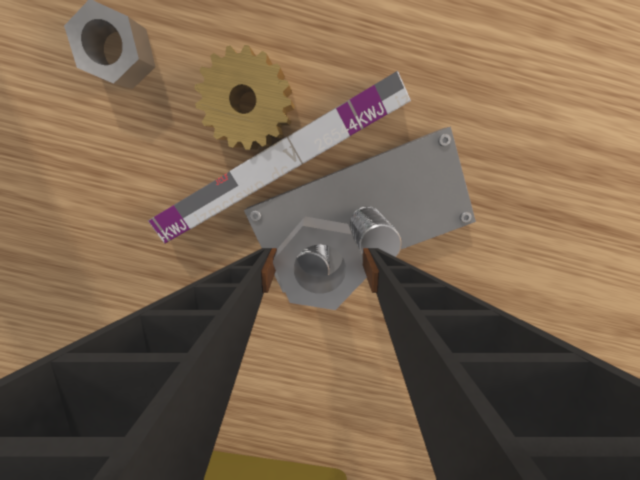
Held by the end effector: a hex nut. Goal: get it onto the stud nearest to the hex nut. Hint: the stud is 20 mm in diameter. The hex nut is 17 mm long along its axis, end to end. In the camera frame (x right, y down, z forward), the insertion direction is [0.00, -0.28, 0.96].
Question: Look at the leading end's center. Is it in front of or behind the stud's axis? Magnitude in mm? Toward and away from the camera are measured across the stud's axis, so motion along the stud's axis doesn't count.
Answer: In front, 10.8 mm
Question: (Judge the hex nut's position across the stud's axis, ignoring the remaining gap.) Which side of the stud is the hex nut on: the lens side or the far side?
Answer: the lens side
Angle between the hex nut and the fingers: 0°
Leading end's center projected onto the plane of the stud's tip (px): [319, 250]
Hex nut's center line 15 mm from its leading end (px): [319, 267]
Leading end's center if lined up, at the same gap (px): [308, 277]
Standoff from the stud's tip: 6.6 mm
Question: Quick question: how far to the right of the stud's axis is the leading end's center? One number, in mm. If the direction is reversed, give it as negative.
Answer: 4.5
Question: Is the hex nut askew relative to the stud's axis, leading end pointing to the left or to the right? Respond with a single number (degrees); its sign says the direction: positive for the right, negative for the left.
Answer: 0
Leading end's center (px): [319, 255]
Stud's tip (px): [309, 271]
